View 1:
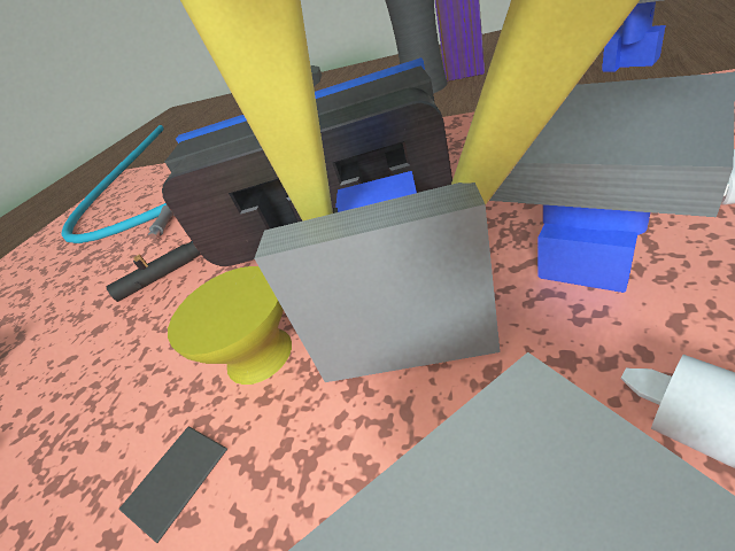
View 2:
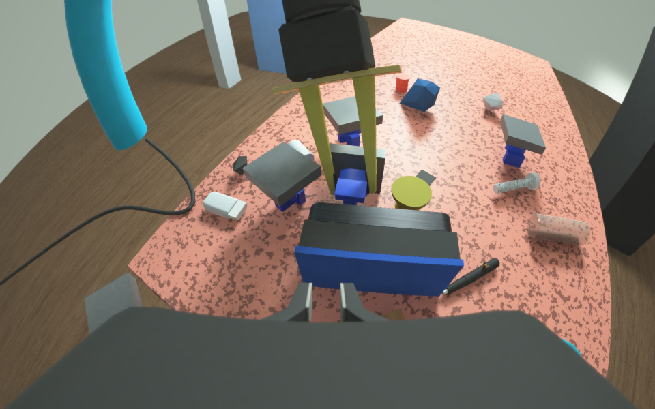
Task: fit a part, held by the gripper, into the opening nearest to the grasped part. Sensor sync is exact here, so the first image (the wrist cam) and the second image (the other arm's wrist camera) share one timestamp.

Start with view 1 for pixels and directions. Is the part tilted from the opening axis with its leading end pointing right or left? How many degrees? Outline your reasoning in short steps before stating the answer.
Leading end at (383, 210)
50 mm back along its center line: (389, 296)
If it were straight, that would be at (400, 296)
The difference has a component of 11.1 px left
At about 3.4 px/mm, that's 11.1 / 3.4 = 3.3 mm
Its back end leans asin(3.3 / 50) = 4° that way, so its leading end points right
So: 4 deg right
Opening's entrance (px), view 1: (377, 185)
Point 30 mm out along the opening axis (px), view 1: (384, 221)
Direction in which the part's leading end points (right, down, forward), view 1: [0.00, -0.63, 0.77]
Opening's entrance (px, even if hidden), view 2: (347, 224)
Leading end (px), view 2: (349, 205)
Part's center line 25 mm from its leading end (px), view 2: (353, 186)
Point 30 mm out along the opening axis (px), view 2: (350, 199)
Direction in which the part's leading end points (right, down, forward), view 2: [-0.20, 0.78, -0.59]
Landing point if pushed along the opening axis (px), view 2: (347, 224)
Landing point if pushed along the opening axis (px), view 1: (378, 185)
